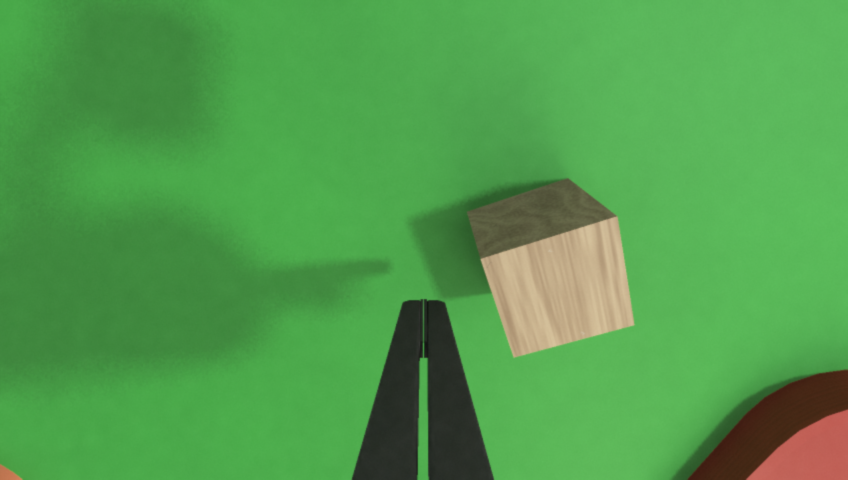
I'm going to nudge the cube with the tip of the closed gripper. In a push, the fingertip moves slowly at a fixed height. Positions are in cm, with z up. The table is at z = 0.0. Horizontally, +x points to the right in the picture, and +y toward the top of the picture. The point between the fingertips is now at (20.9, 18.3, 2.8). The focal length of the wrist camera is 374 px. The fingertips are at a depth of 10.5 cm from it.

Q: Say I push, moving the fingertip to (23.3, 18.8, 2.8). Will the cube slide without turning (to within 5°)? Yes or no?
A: Yes
